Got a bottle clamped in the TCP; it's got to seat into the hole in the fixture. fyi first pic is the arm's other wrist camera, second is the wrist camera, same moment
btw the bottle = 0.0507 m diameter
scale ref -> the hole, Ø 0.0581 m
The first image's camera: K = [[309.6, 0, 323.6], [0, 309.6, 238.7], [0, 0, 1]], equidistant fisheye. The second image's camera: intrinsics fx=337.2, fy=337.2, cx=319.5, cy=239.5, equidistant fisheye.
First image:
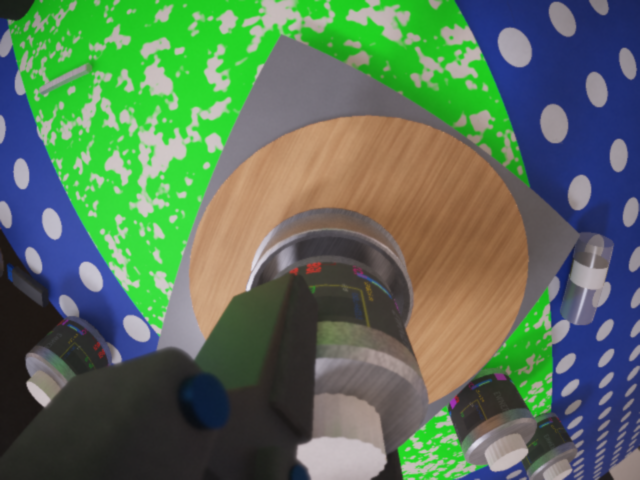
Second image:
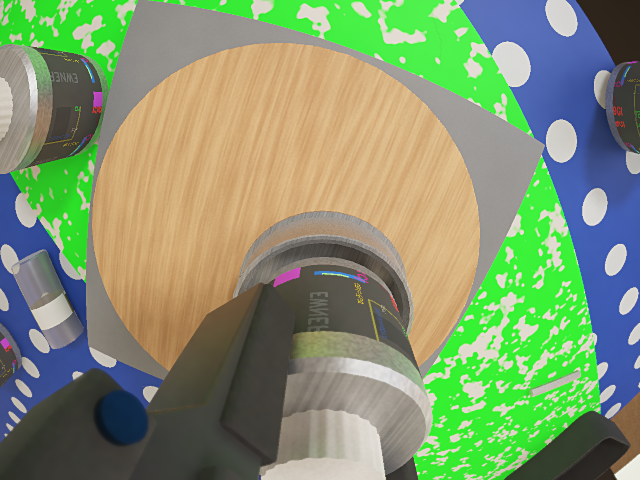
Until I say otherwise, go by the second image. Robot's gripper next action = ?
It's lined up and straight, so guide it straight in.
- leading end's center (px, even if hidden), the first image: (327, 315)
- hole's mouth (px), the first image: (329, 310)
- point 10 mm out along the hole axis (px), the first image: (329, 326)
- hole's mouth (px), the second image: (322, 322)
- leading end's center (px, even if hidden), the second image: (323, 321)
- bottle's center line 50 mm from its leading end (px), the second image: (323, 441)
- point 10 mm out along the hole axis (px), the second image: (322, 339)
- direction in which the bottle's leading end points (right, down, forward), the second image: [0.01, -0.35, 0.94]
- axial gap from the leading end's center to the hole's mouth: 1.3 mm
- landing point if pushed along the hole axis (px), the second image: (323, 319)
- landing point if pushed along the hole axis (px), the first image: (327, 313)
